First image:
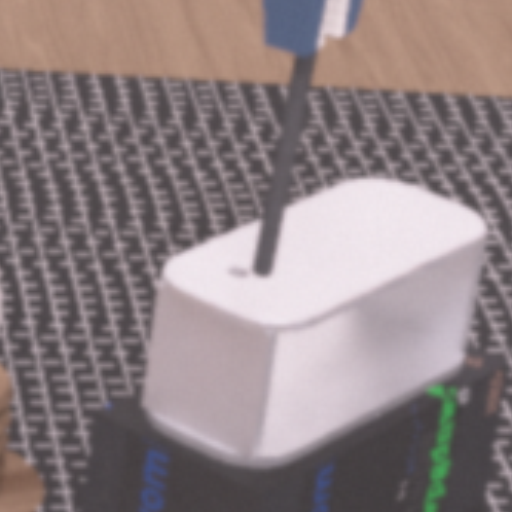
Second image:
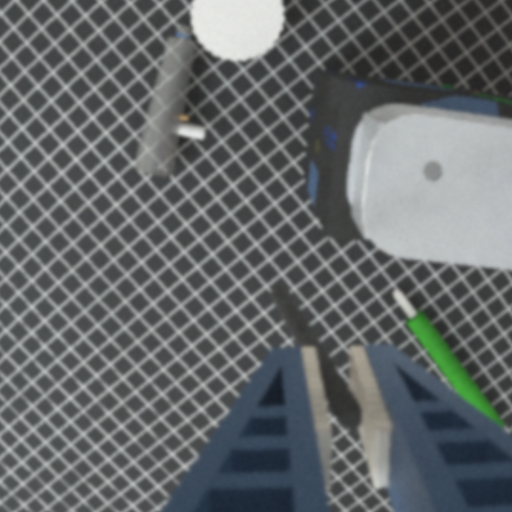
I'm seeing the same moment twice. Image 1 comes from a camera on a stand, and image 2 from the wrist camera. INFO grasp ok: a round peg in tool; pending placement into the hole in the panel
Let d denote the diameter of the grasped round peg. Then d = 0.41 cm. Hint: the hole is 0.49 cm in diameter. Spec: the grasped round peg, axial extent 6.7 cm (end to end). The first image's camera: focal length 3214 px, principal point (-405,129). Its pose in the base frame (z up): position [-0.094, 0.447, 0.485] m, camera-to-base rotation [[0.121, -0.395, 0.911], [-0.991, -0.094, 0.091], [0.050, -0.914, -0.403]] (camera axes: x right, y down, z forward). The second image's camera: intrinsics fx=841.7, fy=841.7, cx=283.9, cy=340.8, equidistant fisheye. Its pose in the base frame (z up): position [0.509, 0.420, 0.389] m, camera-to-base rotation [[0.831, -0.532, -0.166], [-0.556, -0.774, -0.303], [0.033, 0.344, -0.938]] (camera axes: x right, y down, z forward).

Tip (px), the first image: (261,275)
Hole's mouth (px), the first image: (238,272)
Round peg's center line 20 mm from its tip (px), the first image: (280,178)
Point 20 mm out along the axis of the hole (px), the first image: (250,186)
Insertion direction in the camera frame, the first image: [-0.05, 0.91, 0.40]
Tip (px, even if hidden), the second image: (279,292)
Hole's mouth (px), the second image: (433,171)
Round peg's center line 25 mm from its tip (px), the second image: (299,328)
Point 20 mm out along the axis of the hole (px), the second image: (451,184)
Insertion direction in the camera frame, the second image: [-0.03, -0.34, 0.94]
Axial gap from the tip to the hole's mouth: 20.9 mm
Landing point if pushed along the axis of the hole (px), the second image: (276,267)
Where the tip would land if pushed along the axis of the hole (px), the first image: (247,369)
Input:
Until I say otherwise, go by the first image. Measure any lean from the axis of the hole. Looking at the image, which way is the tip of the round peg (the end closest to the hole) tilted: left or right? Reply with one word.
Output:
left
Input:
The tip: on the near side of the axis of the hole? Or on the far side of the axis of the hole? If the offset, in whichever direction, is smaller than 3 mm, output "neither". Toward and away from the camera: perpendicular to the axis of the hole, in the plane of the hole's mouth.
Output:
Near side
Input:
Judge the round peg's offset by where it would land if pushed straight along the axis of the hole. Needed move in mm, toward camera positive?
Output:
-44.3 mm
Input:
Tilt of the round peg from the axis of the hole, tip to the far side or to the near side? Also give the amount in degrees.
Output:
7.1 deg to the near side
